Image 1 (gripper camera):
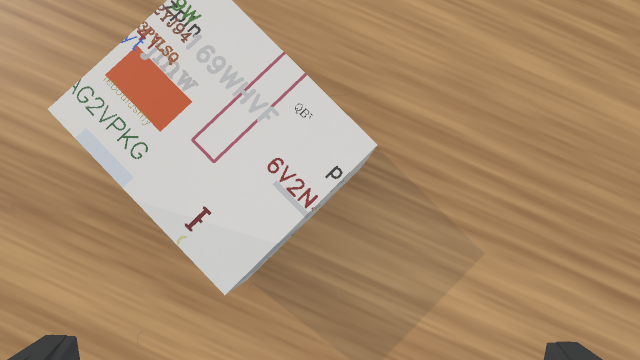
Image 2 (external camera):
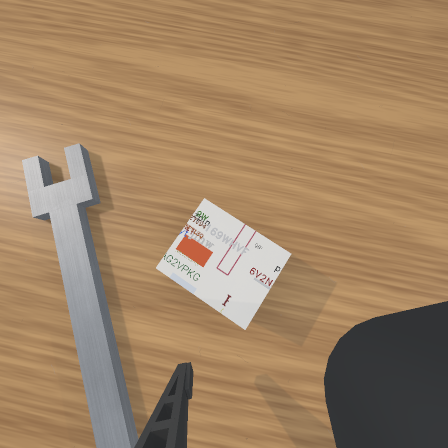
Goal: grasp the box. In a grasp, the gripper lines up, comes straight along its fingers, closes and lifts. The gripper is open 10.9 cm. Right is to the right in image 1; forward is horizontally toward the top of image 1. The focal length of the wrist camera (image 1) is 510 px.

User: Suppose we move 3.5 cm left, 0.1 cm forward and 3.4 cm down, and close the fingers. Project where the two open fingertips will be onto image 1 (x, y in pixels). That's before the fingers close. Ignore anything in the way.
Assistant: [12, 320] and [376, 325]

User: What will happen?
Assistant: The fingers miss it, and close on air.
